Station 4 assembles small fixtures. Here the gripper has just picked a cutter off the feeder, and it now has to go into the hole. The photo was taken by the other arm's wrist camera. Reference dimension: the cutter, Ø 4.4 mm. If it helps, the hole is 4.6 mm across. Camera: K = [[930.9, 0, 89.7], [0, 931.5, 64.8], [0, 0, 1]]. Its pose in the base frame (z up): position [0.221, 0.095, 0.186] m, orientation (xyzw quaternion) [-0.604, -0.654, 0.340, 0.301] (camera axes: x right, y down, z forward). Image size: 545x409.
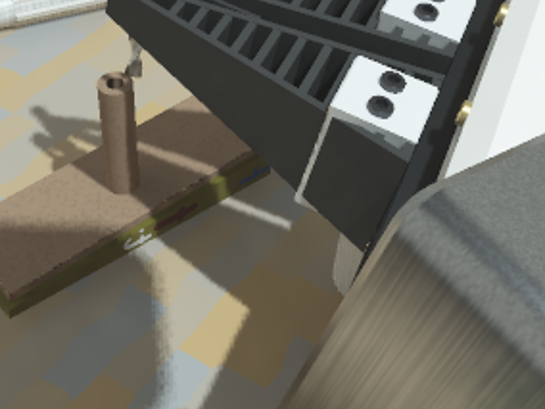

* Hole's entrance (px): (115, 83)
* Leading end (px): (133, 74)
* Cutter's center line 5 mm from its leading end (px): (134, 58)
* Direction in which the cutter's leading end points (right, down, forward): [-0.05, 0.80, 0.59]
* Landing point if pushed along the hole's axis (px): (133, 79)
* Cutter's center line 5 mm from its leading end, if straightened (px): (132, 58)

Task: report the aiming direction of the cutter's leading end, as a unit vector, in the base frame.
[0.00, -0.07, -1.00]

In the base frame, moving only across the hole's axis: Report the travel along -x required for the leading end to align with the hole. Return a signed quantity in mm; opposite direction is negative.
-2

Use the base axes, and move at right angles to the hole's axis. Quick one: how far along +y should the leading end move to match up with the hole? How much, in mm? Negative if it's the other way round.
-5

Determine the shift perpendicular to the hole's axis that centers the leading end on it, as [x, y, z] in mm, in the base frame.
[1.5, -4.6, -0.3]

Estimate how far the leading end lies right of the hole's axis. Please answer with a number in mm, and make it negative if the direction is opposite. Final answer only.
5

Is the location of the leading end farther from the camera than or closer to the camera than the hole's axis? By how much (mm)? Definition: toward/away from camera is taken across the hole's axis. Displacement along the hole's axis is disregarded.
1 mm farther

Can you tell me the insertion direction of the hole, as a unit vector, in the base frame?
[-0.05, 0.06, -1.00]
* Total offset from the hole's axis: 5 mm
